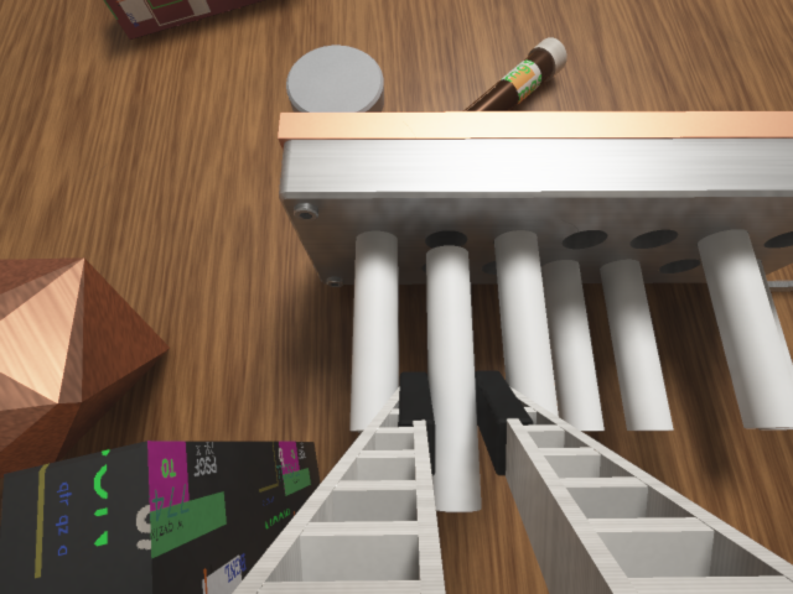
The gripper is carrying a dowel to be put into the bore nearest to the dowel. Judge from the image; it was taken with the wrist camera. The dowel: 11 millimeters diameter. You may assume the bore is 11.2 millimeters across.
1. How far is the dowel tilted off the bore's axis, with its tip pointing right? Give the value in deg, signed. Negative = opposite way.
0.5
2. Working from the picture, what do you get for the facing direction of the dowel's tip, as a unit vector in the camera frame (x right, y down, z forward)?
[0.00, -0.95, 0.32]
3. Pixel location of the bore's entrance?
(446, 240)
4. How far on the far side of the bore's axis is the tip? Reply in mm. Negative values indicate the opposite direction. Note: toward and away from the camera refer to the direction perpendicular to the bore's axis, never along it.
0.0
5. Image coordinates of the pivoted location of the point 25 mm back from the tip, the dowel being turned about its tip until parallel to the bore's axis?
(451, 348)
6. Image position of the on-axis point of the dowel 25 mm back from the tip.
(450, 348)
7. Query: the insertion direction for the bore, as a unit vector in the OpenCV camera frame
[-0.01, -0.95, 0.32]
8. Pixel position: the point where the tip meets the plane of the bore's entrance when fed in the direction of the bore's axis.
(446, 240)
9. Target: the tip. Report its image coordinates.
(447, 254)
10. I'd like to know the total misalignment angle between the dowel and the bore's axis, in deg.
0.5
